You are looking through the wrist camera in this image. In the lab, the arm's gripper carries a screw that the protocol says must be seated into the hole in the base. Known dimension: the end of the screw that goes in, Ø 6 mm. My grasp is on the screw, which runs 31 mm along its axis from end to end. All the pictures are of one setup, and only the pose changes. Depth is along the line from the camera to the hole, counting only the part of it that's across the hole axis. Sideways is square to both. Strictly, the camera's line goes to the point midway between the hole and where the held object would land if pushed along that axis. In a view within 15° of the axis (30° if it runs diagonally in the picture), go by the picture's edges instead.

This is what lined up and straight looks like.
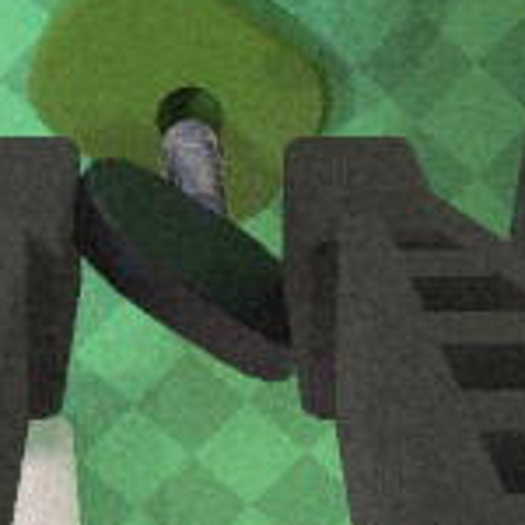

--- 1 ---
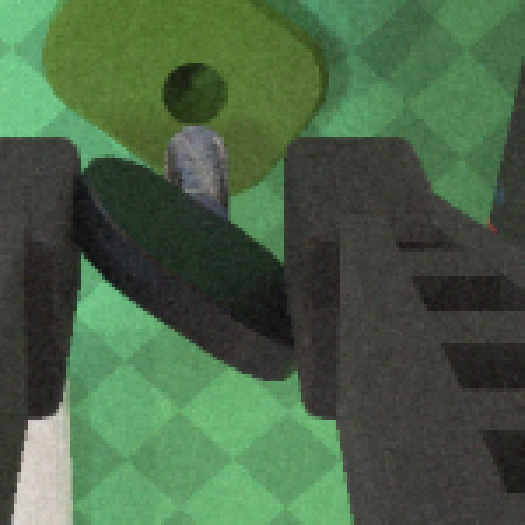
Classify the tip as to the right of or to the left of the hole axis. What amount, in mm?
Right, 0.1 mm
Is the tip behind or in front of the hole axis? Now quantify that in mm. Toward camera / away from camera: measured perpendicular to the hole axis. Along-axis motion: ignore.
Behind, 0.1 mm
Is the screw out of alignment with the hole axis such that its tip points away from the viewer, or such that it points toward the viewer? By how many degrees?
Away, 3°
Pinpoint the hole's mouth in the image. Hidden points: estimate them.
(194, 93)
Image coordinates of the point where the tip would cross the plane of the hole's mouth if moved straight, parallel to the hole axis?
(195, 94)

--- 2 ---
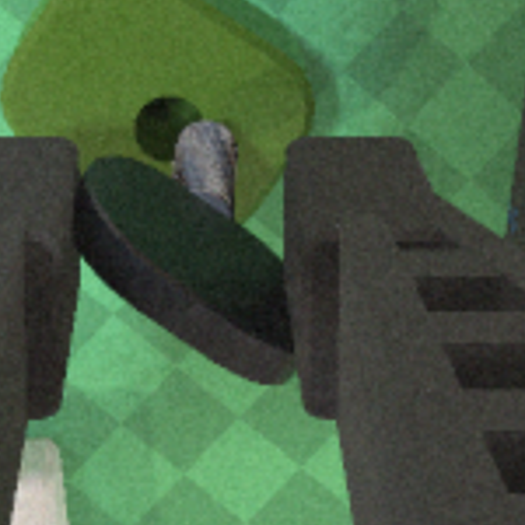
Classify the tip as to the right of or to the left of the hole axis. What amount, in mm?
Right, 3.7 mm
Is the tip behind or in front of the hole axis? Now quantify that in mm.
Behind, 0.6 mm
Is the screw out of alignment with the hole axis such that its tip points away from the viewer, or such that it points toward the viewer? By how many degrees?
0°
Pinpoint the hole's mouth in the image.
(169, 129)
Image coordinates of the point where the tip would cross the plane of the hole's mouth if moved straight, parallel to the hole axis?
(206, 134)

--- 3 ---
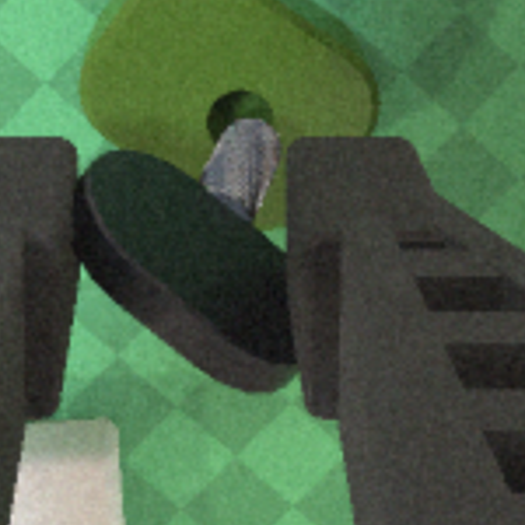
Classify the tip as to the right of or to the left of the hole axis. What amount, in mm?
Right, 0.9 mm
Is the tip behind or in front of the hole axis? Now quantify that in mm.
In front, 1.0 mm
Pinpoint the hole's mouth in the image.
(240, 122)
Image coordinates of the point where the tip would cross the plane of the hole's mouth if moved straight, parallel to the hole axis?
(248, 112)

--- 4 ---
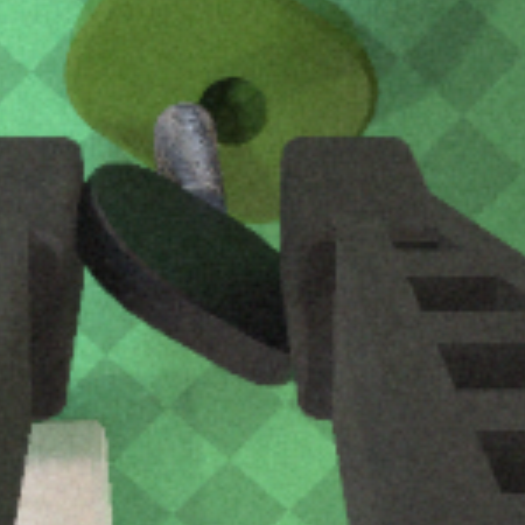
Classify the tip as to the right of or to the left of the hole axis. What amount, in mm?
Left, 4.8 mm
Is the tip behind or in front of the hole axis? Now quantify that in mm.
Behind, 0.2 mm
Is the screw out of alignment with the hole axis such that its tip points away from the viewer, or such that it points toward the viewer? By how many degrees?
Toward, 6°
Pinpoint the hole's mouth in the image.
(233, 111)
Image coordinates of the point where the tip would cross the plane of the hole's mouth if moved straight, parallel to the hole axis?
(184, 116)

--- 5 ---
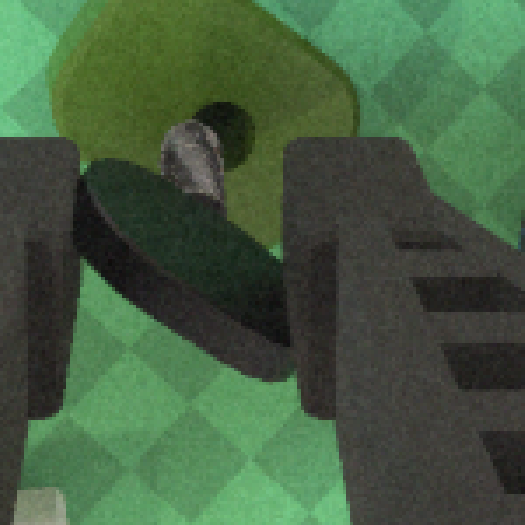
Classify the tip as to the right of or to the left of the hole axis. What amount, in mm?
Left, 3.1 mm
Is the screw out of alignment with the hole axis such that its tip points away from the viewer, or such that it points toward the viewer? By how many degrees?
Toward, 2°
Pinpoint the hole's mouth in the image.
(221, 136)
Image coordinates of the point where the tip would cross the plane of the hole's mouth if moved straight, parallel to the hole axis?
(187, 141)

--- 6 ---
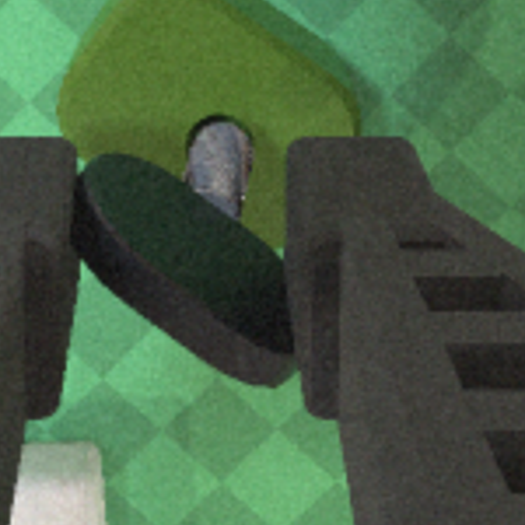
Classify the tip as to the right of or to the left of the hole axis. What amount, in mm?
Right, 0.4 mm
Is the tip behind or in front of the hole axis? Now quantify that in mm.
In front, 2.3 mm
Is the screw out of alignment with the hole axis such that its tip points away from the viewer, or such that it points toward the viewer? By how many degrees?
0°
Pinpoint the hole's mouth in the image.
(219, 147)
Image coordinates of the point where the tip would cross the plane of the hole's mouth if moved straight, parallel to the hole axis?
(223, 125)

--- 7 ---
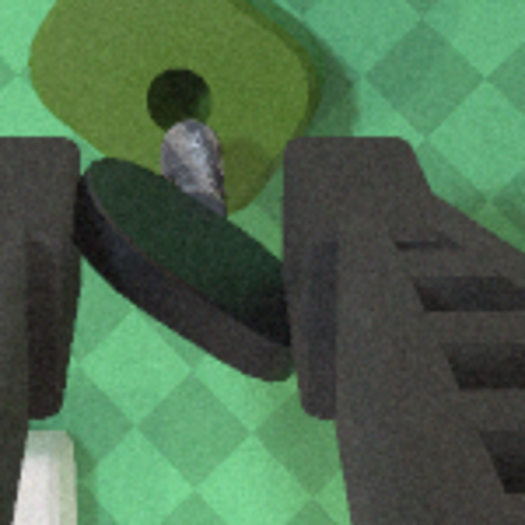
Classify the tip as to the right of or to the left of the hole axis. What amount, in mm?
Right, 3.0 mm
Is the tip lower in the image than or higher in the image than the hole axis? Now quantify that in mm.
Lower, 2.6 mm
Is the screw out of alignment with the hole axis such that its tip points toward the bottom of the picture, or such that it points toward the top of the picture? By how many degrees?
Up, 10°
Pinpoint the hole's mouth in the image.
(179, 101)
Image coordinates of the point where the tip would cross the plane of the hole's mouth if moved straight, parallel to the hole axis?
(207, 127)
